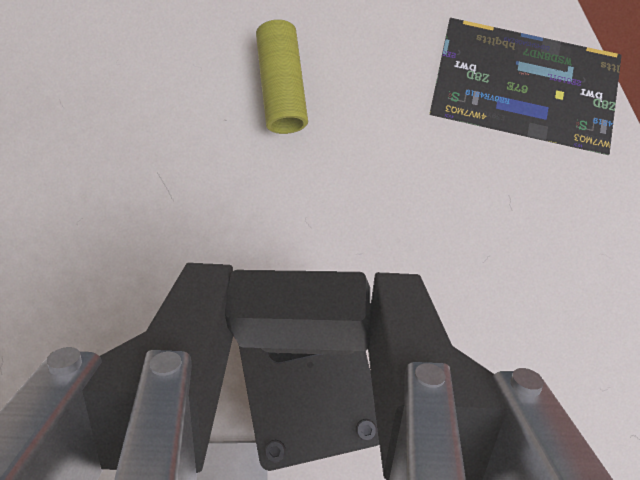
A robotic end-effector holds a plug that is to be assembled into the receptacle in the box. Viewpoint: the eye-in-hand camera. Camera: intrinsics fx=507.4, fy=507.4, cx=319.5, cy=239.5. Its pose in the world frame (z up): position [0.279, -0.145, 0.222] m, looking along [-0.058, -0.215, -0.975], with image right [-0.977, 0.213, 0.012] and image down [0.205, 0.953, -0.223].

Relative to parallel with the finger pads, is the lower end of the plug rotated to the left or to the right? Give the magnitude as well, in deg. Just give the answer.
7° right
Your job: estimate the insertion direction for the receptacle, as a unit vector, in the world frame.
[0.00, 0.00, -1.00]
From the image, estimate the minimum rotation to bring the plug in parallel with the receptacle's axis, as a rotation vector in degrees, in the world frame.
[-18, -1, 0]
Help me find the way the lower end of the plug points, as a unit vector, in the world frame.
[-0.02, 0.31, -0.95]
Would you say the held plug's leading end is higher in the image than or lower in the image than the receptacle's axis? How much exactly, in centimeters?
0.01 cm higher
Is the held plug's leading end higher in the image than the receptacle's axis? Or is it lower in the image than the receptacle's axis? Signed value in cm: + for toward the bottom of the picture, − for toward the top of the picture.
-0.01
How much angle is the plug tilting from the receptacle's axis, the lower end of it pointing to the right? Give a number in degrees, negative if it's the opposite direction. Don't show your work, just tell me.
5
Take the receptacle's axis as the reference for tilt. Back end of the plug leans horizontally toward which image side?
Left
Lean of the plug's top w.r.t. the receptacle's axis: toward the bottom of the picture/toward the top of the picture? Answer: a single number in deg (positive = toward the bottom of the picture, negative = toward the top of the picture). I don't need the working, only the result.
-17
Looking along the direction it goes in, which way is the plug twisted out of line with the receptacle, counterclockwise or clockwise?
It's twisted 15° clockwise out of line.
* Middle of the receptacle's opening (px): (305, 343)
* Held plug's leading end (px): (308, 339)
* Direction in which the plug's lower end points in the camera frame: [0.08, 0.50, 0.86]
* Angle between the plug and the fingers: 60°
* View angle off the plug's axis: 20°
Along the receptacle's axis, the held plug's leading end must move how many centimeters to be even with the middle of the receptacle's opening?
Unclear from nearly end-on: roughly 3.10 to 4.90 cm. A look from the side would settle it.
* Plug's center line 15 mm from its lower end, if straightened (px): (307, 336)
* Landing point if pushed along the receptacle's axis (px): (310, 343)
